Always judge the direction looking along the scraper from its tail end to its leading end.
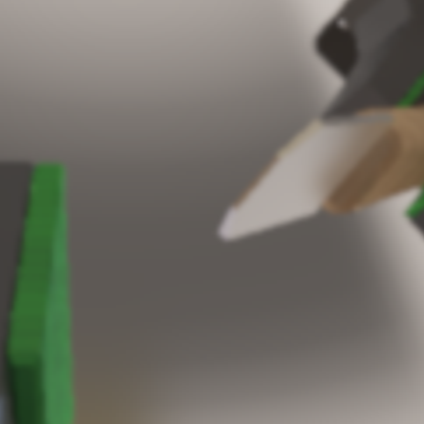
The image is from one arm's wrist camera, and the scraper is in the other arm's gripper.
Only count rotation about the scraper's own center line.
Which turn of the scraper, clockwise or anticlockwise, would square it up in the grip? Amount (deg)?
Anticlockwise, 6°
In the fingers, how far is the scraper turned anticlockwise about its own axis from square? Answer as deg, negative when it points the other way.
-6
